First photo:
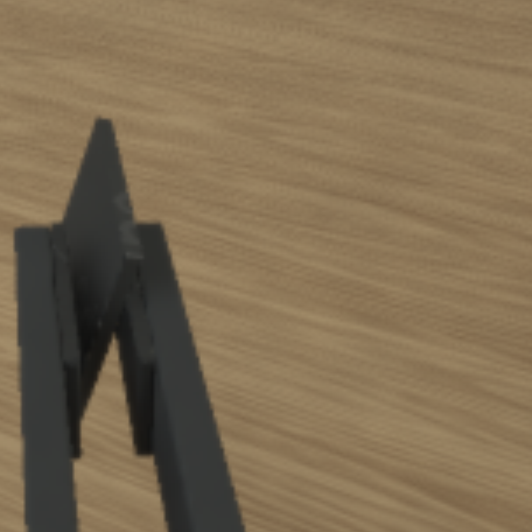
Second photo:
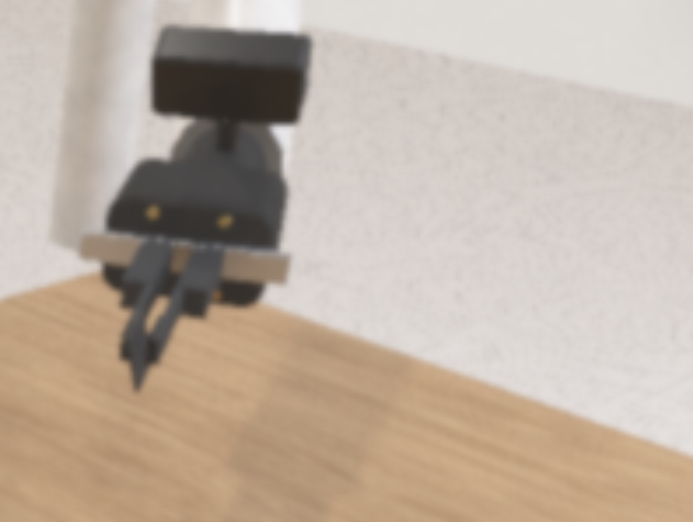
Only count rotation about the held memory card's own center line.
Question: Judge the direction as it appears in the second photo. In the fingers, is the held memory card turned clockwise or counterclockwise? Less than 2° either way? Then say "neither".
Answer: counterclockwise
